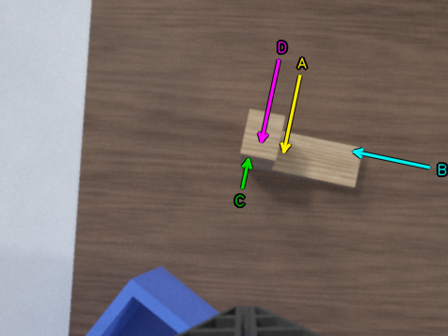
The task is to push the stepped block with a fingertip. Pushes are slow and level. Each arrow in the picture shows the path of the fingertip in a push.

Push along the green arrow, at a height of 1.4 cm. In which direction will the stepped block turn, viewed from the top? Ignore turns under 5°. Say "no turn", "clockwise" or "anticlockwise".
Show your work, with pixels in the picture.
The push goes from (242, 187) to (248, 159).
In the picture, it goes mostly up.
The center of mass is at (283, 150).
The push's line passes left of the center of mass.
Pushing up, left of the center of mass, turns it clockwise.
Answer: clockwise
